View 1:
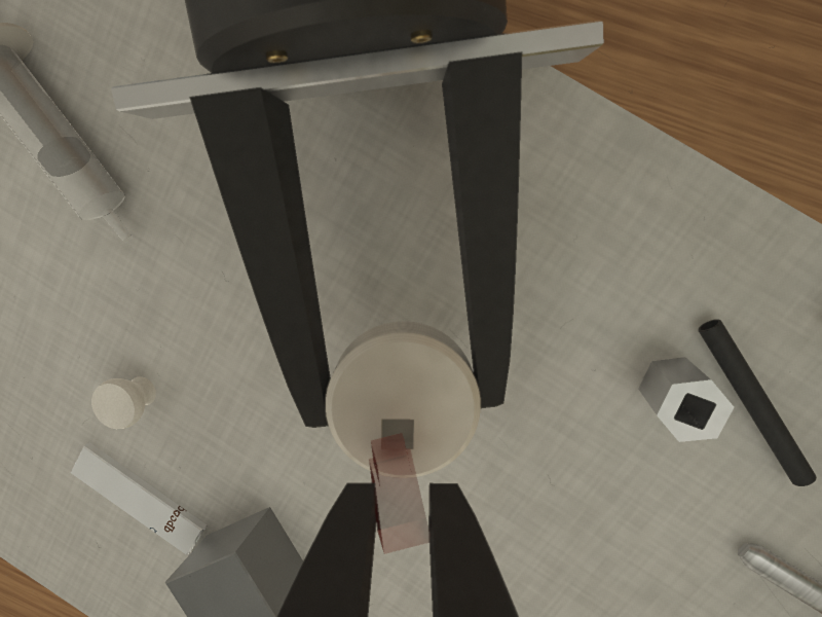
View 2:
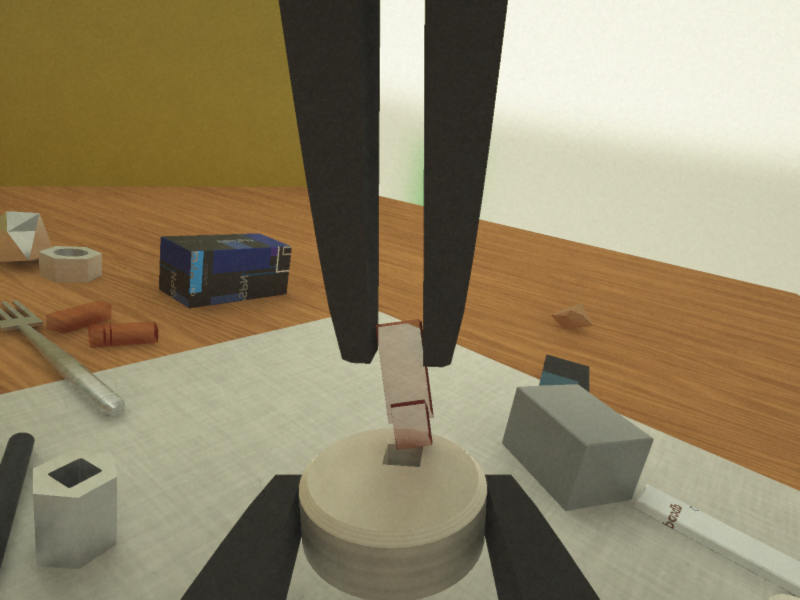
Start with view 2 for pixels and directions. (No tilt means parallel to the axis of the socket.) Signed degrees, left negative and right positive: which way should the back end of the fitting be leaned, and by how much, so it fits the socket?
+7°
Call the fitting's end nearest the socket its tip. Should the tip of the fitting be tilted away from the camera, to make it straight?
Yes
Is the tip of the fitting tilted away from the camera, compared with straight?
No
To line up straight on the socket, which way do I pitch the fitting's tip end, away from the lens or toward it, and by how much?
Away from the lens, 13°
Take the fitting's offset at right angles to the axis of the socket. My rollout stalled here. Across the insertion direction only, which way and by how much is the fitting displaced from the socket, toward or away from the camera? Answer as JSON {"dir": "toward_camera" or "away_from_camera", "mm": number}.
{"dir": "away_from_camera", "mm": 3.5}
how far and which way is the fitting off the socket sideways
2.7 mm right
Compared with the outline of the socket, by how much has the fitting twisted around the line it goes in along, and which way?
Anticlockwise, 12°.
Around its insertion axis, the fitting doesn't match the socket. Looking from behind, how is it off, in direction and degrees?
Counter-clockwise by 12°
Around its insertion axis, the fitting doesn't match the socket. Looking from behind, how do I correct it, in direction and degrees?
Clockwise by 12°
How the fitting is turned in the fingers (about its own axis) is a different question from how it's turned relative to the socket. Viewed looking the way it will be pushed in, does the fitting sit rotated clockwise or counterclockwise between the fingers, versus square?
counterclockwise
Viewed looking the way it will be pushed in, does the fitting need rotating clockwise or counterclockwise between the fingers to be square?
clockwise
